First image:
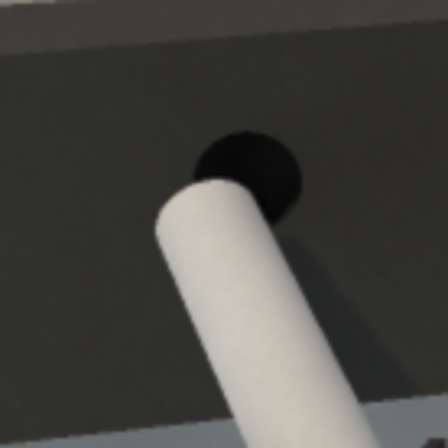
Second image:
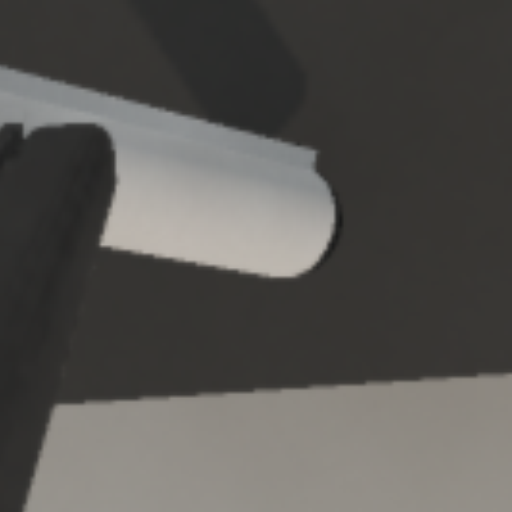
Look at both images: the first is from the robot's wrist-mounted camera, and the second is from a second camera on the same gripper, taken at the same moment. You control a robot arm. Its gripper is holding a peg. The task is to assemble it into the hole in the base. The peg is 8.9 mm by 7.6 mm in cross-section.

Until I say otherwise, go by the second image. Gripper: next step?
Swing the peg's back end 25 degrees right and 20 degrees toward the bottom of the picture, pivoting on its leading end. Turn it 9 degrees counterclockwise, as seen from its back end. Move the peg 1.9 mm left and 1.4 mm toward the bottom of the picture. Then push it straight in.
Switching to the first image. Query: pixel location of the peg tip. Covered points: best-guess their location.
(205, 217)
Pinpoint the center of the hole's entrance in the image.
(247, 182)
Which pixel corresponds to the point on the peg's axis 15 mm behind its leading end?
(256, 326)
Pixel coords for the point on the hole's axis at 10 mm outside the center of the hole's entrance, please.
(218, 213)
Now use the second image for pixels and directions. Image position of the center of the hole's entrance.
(283, 219)
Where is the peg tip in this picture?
(294, 222)
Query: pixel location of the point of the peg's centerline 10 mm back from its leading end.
(207, 203)
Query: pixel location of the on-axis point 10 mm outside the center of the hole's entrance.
(254, 258)
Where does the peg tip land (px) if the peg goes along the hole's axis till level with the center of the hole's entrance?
(309, 201)
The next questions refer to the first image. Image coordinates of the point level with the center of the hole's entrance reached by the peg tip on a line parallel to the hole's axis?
(223, 199)
